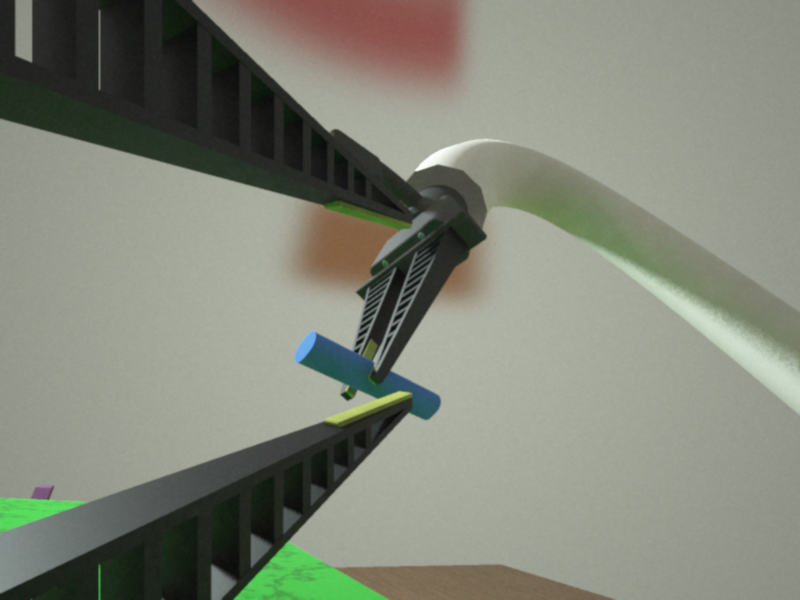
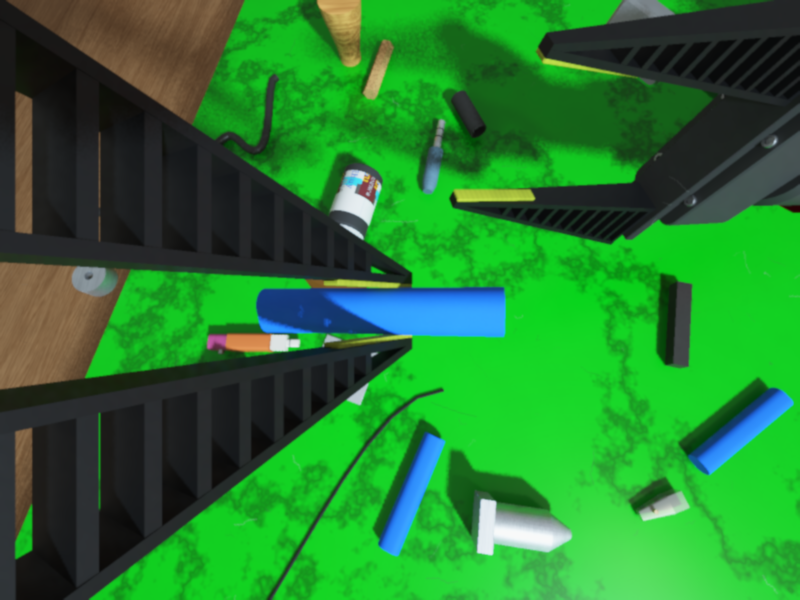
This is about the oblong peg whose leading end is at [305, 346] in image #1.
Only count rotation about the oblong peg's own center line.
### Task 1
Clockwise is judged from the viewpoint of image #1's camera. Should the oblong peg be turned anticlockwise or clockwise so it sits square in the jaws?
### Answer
clockwise
